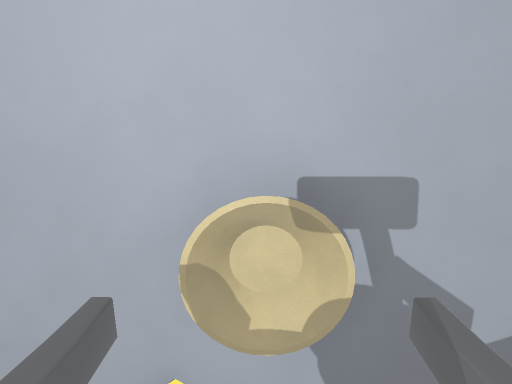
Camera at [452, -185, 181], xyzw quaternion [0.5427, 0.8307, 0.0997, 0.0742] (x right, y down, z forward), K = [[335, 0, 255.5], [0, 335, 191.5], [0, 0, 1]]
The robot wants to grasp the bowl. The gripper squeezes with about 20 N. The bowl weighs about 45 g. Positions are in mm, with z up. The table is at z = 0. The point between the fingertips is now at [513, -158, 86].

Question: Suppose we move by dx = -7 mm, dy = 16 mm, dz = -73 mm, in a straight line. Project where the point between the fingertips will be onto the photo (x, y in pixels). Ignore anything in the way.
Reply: [293, 234]

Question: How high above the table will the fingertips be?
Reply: 13 mm

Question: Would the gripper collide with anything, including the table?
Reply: Yes
